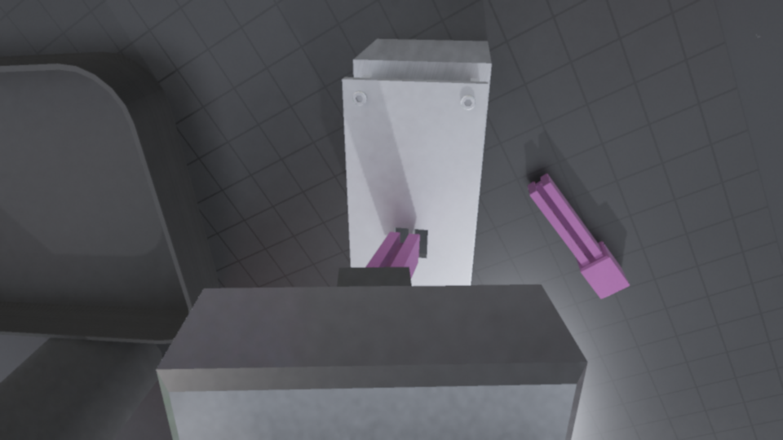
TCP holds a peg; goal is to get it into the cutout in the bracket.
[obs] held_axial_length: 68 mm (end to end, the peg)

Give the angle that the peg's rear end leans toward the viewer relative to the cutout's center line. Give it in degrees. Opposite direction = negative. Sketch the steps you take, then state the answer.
Tip at (404, 247)
10 mm back along its center line: (398, 257)
If it were straight, that would be at (400, 262)
The difference has a component of 4.5 px toward the viewer
At about 2.48 px/mm, that's 4.5 / 2.48 = 1.8 mm
Its rear end leans asin(1.8 / 10) = 10° that way, so its tip points away from the viewer
Answer: 10

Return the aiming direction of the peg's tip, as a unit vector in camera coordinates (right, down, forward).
[0.21, -0.28, 0.94]

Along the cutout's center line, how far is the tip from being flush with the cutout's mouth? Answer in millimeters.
3.2 mm

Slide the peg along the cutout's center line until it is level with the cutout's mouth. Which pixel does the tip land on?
(405, 242)
